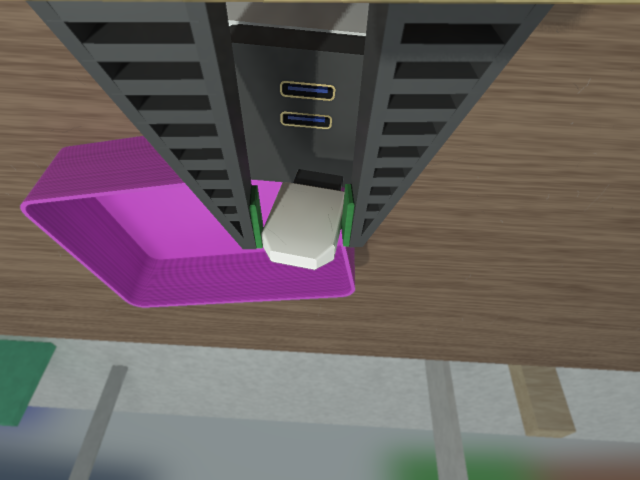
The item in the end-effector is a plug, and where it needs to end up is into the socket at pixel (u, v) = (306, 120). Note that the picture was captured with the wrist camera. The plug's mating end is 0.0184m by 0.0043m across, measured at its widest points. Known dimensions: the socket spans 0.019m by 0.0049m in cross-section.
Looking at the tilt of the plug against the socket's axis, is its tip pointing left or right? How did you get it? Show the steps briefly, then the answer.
Tip at [320, 176]
30 mm back along its center line: [302, 231]
If it were straight, that would be at [316, 235]
The difference has a component of 14.2 px left
At about 2.87 px/mm, that's 14.2 / 2.87 = 4.9 mm
Its tail end leans asin(4.9 / 30) = 9° that way, so its tip points right
Answer: Right
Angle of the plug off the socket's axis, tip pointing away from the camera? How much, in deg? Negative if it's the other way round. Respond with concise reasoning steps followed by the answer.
Tip at [320, 176]
30 mm back along its center line: [302, 231]
If it were straight, that would be at [316, 235]
The difference has a component of 1.2 px toward the camera
At about 1.8 px/mm, that's 1.2 / 1.8 = 0.7 mm
Its tail end leans asin(0.7 / 30) = 1° that way, so its tip points away from the camera
Answer: 1
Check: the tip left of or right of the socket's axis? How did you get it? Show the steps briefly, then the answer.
Tip at [320, 176], socket at [306, 120]
Gap along the axis ≈ 17.8 mm
Pushed straight in, it lands at [322, 147]
Its miss has a component of 18.8 px right
Scale that way ≈ 2.43 px/mm
Offset = 18.8 / 2.43 = 7.7 mm
Answer: Right
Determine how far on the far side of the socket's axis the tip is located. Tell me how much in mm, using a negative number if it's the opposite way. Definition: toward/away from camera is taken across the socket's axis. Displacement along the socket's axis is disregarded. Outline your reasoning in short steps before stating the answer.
Tip at [320, 176], socket at [306, 120]
Gap along the axis ≈ 17.8 mm
Pushed straight in, it lands at [322, 147]
Its miss has a component of 25.3 px away from the camera
Scale that way ≈ 2.01 px/mm
Offset = 25.3 / 2.01 = 12.6 mm
Answer: 12.6
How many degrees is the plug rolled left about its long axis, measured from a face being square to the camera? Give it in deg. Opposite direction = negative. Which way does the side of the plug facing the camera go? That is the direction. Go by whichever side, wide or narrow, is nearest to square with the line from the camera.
12
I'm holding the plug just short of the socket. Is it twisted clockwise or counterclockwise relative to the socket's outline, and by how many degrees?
Counterclockwise, 3 degrees.
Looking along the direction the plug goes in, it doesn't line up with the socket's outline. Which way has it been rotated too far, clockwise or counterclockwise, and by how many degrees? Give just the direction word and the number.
counterclockwise 3
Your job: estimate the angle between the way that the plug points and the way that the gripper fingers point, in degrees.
88
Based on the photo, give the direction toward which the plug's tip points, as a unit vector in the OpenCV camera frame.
[0.21, -0.75, 0.63]
